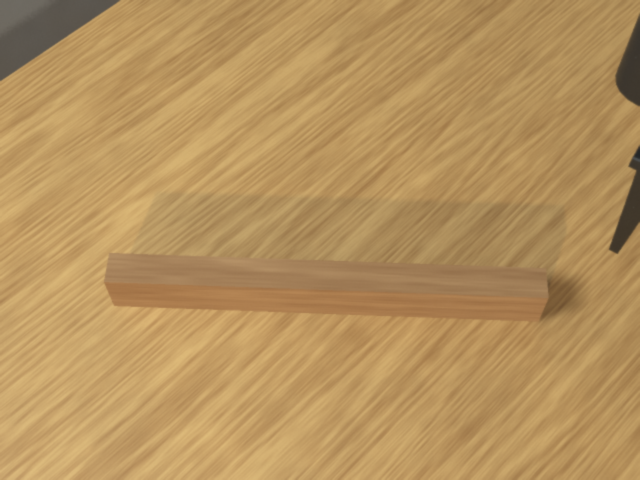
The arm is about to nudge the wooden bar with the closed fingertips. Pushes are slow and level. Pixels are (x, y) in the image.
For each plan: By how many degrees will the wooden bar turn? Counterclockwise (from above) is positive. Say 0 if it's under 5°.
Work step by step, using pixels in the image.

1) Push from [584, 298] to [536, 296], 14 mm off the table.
Center of mass: [325, 287]
The line of the push goes through the center of mass.
That leaves almost no lever to turn it.
Answer: 0
